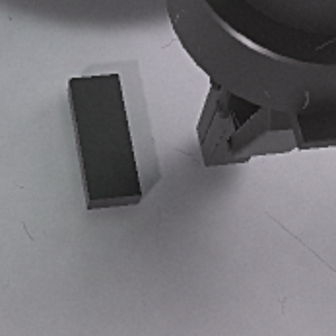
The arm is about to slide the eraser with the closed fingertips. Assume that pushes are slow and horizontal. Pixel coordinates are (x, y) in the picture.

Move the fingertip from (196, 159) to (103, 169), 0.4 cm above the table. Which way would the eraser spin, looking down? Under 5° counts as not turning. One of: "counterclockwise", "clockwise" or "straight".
clockwise

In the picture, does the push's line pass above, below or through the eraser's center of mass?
Below it

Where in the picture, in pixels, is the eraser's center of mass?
(103, 140)
